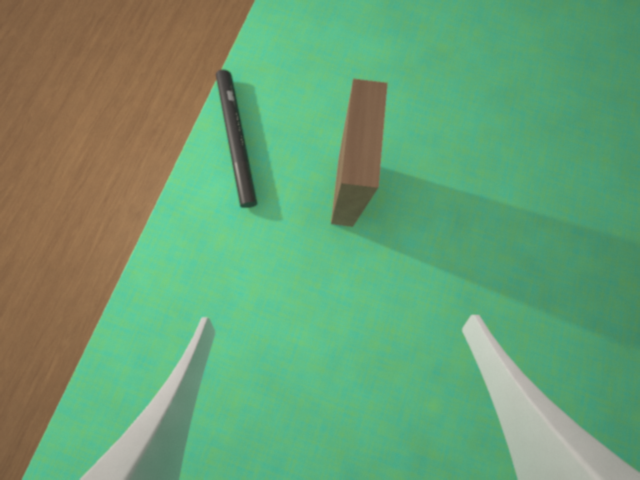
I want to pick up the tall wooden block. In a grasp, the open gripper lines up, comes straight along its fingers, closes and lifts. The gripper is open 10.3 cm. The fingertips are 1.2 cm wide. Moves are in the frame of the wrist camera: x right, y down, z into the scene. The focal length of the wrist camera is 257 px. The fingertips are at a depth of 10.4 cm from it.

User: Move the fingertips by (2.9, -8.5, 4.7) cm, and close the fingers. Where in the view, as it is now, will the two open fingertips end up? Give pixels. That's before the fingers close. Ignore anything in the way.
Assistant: (295, 152) and (469, 152)

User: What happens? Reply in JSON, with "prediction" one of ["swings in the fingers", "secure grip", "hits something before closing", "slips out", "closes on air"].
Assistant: {"prediction": "secure grip"}

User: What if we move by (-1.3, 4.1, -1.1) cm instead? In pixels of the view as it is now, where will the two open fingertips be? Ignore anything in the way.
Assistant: (163, 450) and (450, 445)

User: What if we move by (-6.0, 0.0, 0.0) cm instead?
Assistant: (63, 324) and (320, 321)

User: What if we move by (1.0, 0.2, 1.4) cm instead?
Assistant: (246, 318) and (470, 316)

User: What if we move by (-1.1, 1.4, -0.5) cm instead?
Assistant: (177, 365) and (446, 362)

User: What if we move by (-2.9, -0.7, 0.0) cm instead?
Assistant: (139, 307) and (395, 304)

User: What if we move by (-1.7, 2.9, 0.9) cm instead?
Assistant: (180, 386) and (416, 382)
